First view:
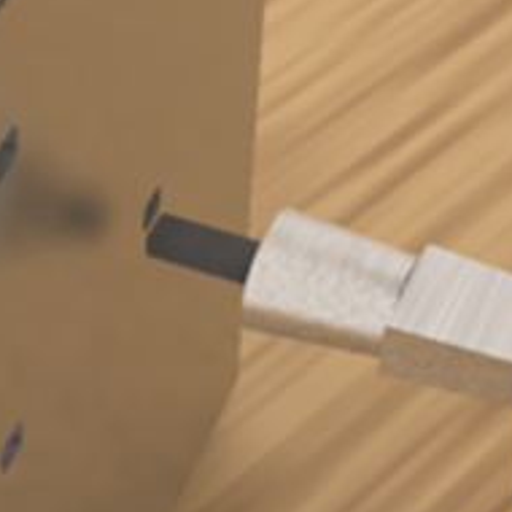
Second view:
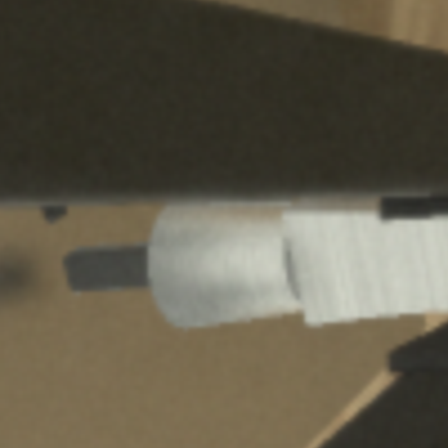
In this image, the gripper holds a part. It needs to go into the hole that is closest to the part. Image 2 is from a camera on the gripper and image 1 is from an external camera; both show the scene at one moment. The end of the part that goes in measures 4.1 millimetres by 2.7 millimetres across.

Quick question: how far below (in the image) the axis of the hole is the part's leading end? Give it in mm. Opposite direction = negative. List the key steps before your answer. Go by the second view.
Tip at (76, 269), hole at (51, 198)
Gap along the axis ≈ 2.5 mm
Pushed straight in, it lands at (50, 272)
Its miss has a component of 73.4 px down in the image
Scale that way ≈ 10.56 px/mm
Offset = 73.4 / 10.56 = 7.0 mm
So: 7.0
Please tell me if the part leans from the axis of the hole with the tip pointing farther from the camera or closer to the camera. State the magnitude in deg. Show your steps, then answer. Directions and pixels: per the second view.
If it were straight, the part would be seen about 51° from end-on
It's seen about 53° from end-on
Its tail end leans 53 - 51 = 2° farther from the camera, so its tip points closer to the camera
So: closer, 2°
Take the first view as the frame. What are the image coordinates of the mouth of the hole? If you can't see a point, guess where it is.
(152, 208)
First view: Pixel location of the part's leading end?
(154, 234)
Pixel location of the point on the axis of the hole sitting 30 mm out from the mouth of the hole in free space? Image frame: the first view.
(478, 291)
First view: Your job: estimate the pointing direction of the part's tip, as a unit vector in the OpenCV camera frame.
[-0.93, -0.29, 0.22]
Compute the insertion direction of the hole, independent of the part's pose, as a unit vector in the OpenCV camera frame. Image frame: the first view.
[-0.95, -0.26, 0.18]
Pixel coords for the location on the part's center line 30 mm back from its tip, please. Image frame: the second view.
(387, 252)
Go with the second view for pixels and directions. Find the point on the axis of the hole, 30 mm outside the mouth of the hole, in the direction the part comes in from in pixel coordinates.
(357, 166)
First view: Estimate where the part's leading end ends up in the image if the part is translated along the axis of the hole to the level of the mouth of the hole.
(127, 227)
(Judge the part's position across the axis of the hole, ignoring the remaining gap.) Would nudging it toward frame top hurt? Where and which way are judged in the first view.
No
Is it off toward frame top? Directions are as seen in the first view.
No
